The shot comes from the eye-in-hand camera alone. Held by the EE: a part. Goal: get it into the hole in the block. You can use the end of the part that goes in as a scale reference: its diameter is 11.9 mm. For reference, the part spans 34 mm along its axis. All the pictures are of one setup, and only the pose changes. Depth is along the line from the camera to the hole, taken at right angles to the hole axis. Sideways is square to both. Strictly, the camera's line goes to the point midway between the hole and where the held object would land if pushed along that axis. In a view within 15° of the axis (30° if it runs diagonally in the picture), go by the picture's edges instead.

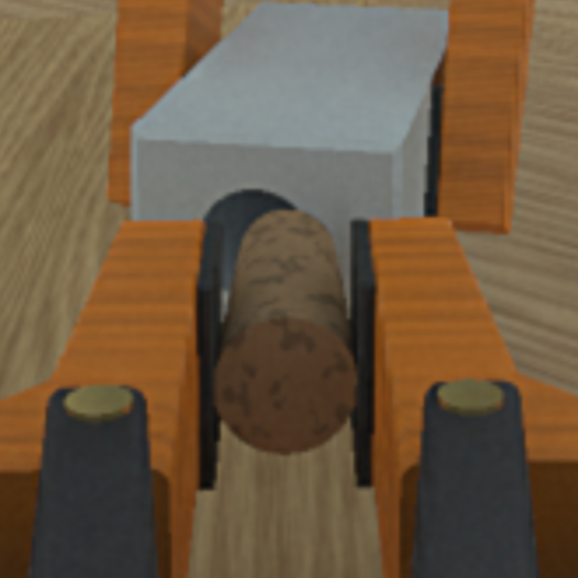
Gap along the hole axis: 2.0 mm

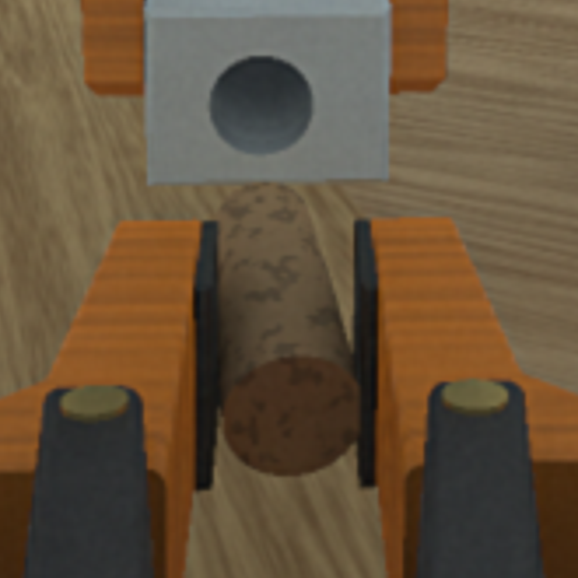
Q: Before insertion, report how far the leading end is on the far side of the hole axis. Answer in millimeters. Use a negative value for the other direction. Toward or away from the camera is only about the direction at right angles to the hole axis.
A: 4.1
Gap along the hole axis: 27.8 mm

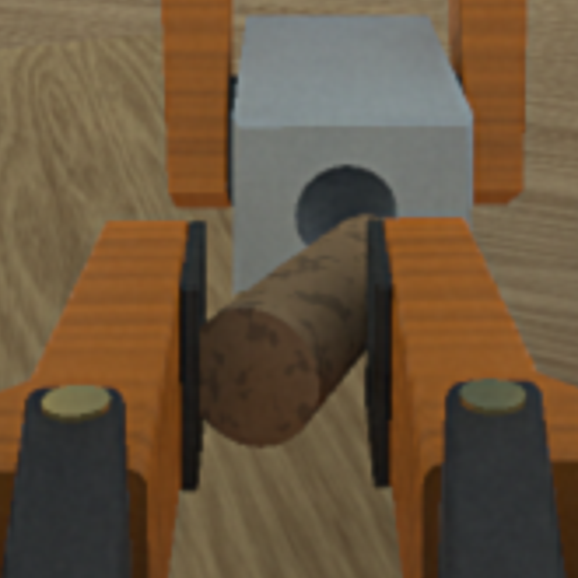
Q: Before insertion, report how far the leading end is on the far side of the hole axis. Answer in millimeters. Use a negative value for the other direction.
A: -3.8
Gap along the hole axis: 28.9 mm

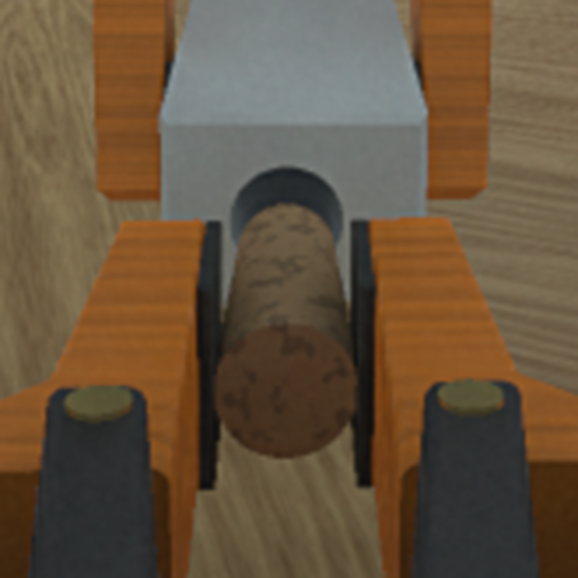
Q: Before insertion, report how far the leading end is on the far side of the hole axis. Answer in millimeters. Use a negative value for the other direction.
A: 0.0
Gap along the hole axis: 9.1 mm

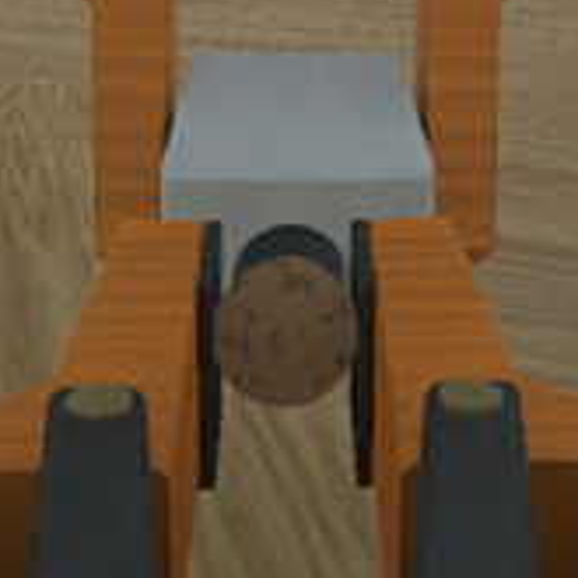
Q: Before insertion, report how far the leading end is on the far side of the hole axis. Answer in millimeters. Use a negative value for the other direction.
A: 1.6
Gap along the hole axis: 4.3 mm

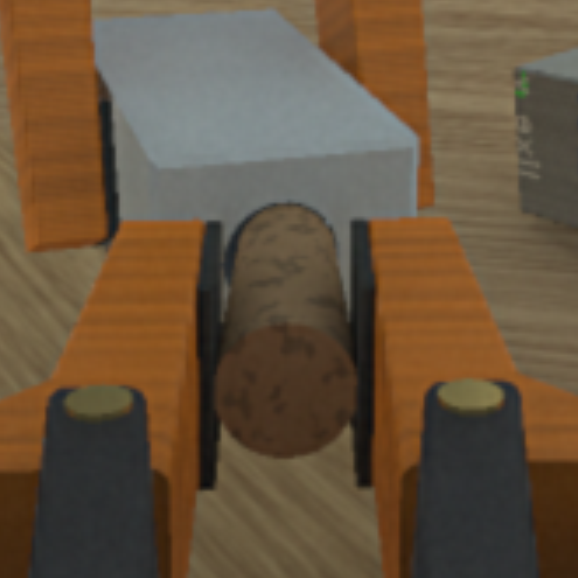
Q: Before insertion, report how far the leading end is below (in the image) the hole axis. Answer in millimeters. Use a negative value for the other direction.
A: -1.7
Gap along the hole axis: 2.0 mm
